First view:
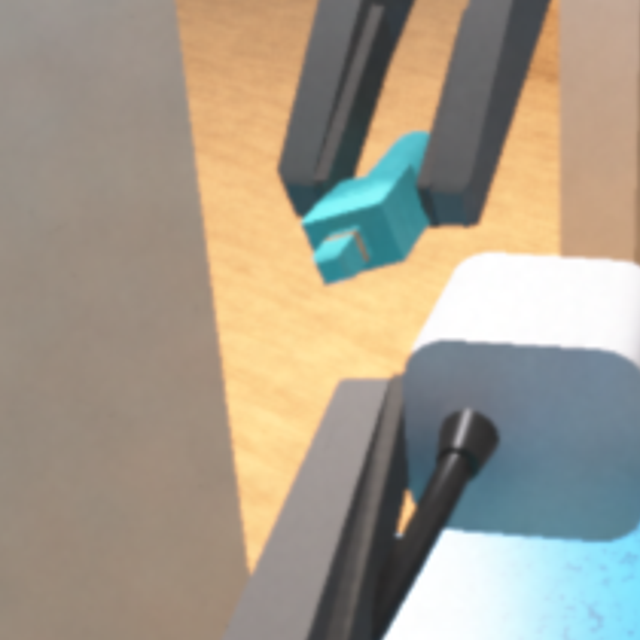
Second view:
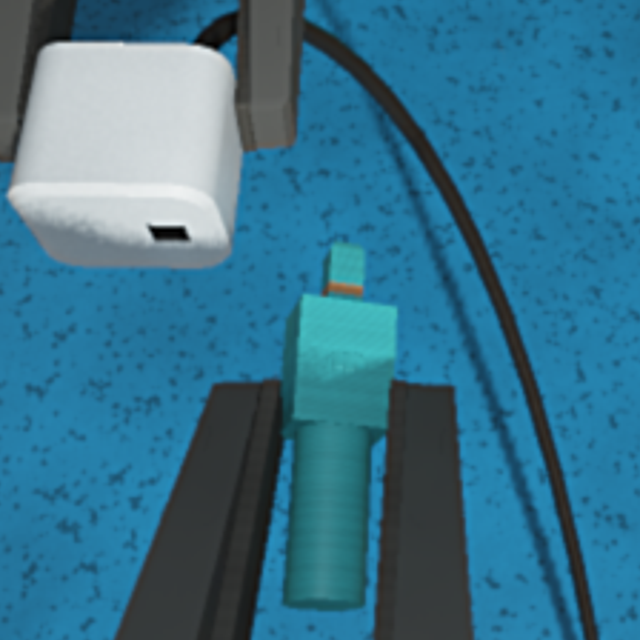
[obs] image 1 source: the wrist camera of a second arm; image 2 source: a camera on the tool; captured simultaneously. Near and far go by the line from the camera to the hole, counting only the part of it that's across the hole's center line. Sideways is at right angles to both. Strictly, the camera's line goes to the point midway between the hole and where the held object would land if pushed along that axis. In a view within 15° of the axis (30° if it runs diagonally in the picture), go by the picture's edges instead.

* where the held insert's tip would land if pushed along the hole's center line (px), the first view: (318, 286)
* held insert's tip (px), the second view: (344, 247)
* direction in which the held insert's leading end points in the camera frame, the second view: [0.00, -0.88, 0.47]
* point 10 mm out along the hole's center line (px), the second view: (160, 296)
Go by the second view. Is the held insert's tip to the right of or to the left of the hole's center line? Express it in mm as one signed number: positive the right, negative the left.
25
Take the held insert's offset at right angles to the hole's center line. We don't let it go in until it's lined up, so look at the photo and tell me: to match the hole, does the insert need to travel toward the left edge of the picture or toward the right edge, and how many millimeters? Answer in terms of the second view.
Toward the left edge, 25 mm
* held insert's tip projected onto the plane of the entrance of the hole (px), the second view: (346, 217)
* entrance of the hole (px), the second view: (169, 233)
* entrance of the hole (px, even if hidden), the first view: (509, 337)
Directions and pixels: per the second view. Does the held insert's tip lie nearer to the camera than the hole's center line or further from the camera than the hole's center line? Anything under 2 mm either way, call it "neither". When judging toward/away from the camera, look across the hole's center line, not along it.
nearer
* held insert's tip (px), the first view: (330, 271)
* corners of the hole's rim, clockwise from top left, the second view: (148, 225), (183, 226), (189, 241), (155, 240)
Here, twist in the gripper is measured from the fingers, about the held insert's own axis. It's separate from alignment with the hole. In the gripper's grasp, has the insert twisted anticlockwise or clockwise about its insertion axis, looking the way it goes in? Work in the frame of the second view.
Clockwise
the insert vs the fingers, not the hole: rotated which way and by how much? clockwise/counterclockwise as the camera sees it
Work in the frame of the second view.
clockwise, 19°
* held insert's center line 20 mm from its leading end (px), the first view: (372, 217)
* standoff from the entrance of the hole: 5 mm
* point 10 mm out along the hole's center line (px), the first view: (523, 305)
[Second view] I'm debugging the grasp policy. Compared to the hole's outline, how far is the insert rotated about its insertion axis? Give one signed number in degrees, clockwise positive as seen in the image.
19°
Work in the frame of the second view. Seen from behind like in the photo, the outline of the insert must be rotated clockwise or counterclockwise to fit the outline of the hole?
counterclockwise
